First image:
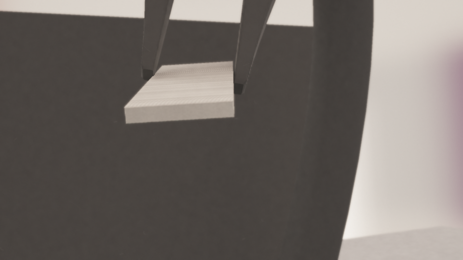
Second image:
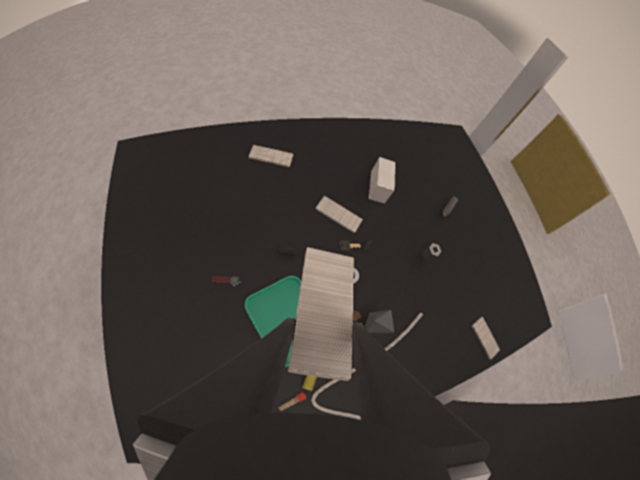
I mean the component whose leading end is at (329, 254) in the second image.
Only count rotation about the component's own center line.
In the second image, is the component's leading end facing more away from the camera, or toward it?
away
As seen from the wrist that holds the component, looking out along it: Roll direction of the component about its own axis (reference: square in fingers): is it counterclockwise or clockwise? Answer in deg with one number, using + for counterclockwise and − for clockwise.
-13
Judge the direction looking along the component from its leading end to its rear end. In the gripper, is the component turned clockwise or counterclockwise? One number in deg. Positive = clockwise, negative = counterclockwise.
-13
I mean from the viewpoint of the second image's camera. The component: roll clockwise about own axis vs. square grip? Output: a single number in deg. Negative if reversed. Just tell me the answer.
13
